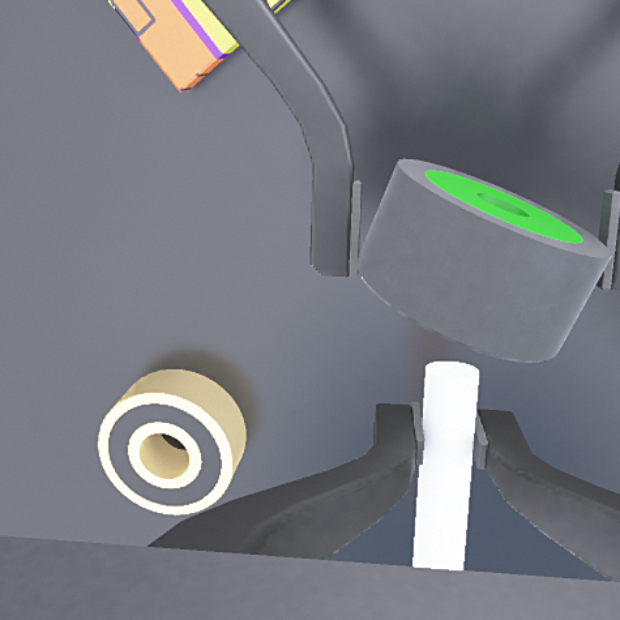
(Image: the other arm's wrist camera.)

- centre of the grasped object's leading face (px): [454, 304]
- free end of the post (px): [452, 369]
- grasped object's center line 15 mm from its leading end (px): [493, 223]
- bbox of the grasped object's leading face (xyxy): [354, 254, 555, 365]
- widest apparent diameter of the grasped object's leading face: 220 px
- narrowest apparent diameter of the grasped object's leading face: 65 px
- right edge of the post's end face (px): [479, 372]
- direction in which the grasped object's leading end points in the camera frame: [-0.35, 0.87, 0.34]
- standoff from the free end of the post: 10 mm
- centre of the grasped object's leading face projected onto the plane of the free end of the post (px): [450, 363]
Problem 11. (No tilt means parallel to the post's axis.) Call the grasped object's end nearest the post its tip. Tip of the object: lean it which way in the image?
Right
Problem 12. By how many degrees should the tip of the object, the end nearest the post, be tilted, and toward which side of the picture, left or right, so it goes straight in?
20° to the right
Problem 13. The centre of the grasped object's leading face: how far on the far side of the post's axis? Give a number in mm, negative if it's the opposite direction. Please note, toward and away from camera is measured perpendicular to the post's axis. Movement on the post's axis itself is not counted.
3
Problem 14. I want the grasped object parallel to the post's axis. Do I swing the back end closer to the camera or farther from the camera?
farther
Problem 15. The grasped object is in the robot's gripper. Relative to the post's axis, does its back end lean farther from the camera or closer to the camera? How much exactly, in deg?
closer, 6 degrees
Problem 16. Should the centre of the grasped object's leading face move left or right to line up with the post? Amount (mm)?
0 mm
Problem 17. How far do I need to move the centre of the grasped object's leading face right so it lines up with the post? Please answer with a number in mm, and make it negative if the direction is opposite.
0
